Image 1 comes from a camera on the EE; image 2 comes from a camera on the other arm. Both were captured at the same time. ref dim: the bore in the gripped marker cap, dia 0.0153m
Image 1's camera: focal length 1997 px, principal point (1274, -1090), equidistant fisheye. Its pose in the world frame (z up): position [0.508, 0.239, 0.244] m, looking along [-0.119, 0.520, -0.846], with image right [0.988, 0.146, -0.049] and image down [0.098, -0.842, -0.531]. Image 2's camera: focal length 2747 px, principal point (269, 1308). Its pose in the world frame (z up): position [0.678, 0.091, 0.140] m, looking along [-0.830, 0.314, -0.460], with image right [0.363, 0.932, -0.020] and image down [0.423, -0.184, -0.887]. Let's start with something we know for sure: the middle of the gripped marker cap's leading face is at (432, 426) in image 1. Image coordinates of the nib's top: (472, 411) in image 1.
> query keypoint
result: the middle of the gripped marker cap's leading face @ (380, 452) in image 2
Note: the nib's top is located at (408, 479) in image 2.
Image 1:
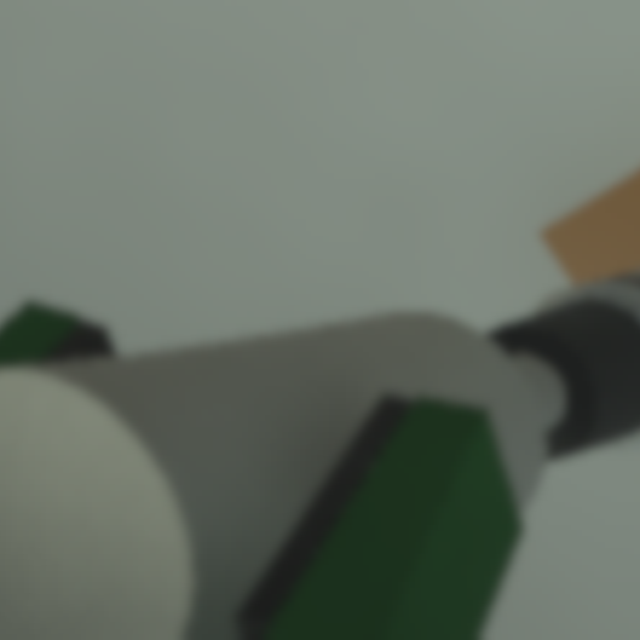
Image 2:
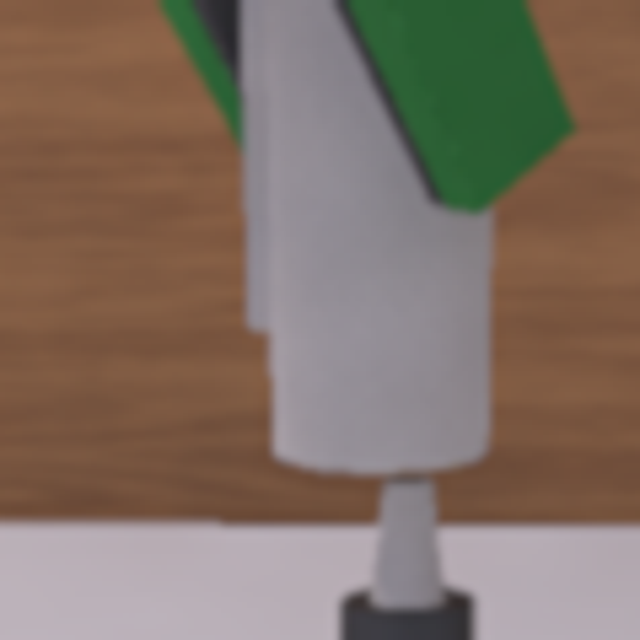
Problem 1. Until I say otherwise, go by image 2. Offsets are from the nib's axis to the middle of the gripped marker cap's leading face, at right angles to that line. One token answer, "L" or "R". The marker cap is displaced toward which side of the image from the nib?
L
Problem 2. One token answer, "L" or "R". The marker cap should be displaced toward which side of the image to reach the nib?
R
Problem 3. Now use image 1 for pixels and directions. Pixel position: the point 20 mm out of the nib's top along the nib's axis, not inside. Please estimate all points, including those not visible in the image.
(351, 448)
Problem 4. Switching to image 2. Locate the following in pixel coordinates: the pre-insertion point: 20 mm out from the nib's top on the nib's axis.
(408, 241)
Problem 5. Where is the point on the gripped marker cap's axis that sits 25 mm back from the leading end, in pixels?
(380, 151)
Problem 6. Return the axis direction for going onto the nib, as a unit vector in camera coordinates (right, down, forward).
[0.02, 0.89, 0.46]
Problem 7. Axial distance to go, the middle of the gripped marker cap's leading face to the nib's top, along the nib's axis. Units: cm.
0.21 cm
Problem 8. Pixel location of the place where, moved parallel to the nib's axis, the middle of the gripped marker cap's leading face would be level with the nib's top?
(380, 477)
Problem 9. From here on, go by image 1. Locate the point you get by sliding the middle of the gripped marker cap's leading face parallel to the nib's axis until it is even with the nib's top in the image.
(444, 422)
